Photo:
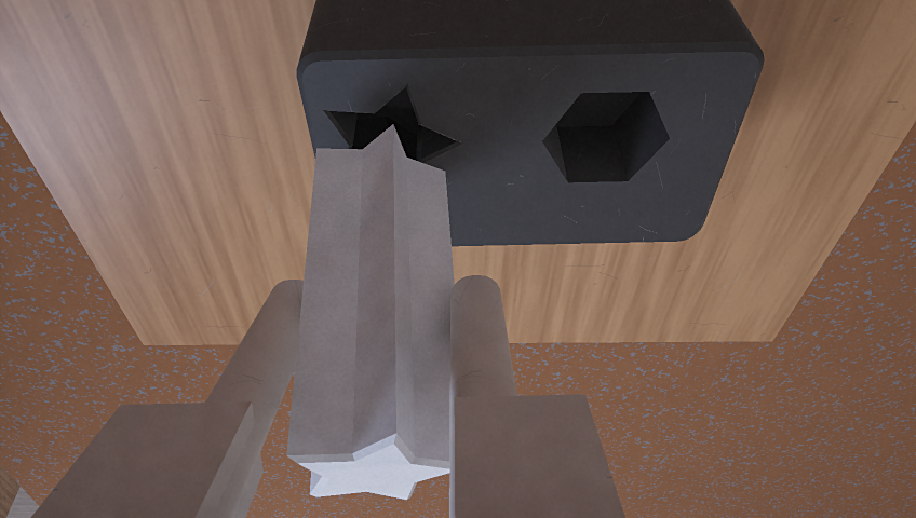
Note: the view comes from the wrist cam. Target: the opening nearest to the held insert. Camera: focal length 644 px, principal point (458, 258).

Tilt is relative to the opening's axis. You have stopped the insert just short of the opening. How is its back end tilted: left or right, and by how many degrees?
Right, 4°
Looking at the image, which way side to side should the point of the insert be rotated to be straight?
Right
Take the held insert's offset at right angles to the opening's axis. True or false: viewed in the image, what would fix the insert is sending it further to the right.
True
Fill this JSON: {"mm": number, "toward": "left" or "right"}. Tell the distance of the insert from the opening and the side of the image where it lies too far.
{"mm": 2.7, "toward": "left"}
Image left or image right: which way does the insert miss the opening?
Image left
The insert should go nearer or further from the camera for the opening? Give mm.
Nearer, 4.2 mm.
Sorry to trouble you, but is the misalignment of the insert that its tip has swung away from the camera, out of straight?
No
